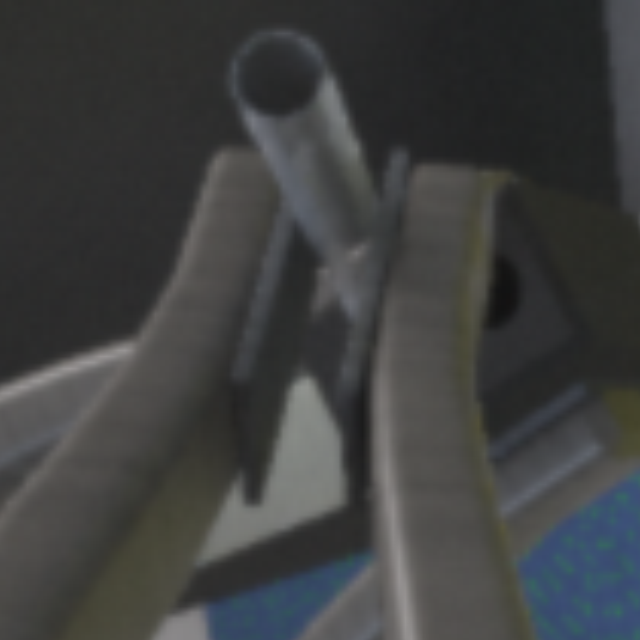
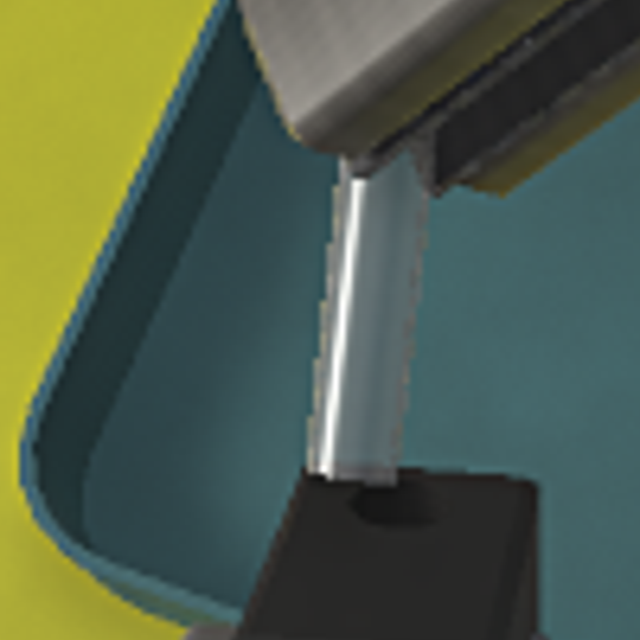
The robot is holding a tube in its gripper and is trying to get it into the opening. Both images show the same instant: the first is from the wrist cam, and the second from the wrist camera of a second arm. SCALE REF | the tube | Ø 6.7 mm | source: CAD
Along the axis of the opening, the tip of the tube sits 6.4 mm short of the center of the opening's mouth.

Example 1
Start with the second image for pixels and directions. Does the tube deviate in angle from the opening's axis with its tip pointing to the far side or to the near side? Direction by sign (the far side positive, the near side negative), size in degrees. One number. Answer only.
-24
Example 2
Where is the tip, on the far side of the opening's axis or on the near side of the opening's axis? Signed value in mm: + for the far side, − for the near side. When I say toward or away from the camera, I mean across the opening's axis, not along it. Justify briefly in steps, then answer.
The second image: tip at (351, 476), opening at (402, 503)
The first image: tip at (383, 308), opening at (486, 291)
Let g be the gap along the axis, d the offset away from the second image's camera, and s the offset to the right in the second image
s ≈ -3.8 mm
In the second image it looks 2.0 mm out along the axis: 0.88 g + 0.47 d + 0.01 s = 2.0
In the first image it looks 9.8 mm out along the axis: 0.46 g - 0.56 d - 0.69 s = 9.8
Solving: g = 6.4 mm, d = -7.6 mm
So: -7.6
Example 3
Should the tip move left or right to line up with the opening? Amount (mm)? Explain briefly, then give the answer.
Tip at (351, 476), opening at (402, 503)
Gap along the axis ≈ 6.4 mm
Pushed straight in, it lands at (354, 551)
Its miss has a component of 49.2 px left
Scale that way ≈ 13.02 px/mm
Offset = 49.2 / 13.02 = 3.8 mm
So: right, 3.8 mm
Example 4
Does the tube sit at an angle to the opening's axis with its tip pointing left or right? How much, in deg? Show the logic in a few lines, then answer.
Tip at (351, 476)
20 mm back along its center line: (382, 204)
If it were straight, that would be at (340, 220)
The difference has a component of 42.6 px right
At about 14.24 px/mm, that's 42.6 / 14.24 = 3.0 mm
Its tail end leans asin(3.0 / 20) = 9° that way, so its tip points left
So: left, 9 degrees
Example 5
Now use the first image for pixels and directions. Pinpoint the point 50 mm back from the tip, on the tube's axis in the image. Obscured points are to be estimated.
(320, 168)
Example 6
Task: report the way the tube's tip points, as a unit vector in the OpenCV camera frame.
[-0.06, 0.23, 0.97]
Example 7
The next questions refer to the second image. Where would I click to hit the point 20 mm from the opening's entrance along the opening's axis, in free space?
(395, 265)
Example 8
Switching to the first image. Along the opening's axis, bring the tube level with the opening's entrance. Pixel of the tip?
(414, 312)
